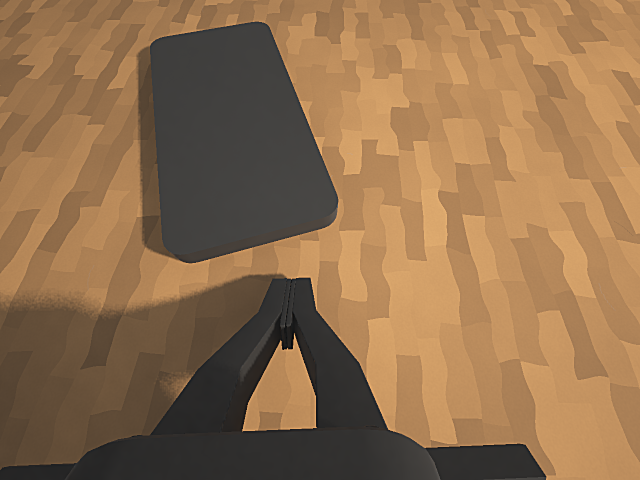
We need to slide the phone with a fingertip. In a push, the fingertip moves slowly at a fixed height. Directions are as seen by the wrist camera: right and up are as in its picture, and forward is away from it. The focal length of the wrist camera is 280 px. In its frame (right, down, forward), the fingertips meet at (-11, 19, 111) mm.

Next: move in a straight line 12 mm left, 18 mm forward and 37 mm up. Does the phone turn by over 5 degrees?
No

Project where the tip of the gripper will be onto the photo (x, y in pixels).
(269, 201)

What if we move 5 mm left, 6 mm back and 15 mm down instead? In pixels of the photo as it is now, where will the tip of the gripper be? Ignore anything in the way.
(278, 331)
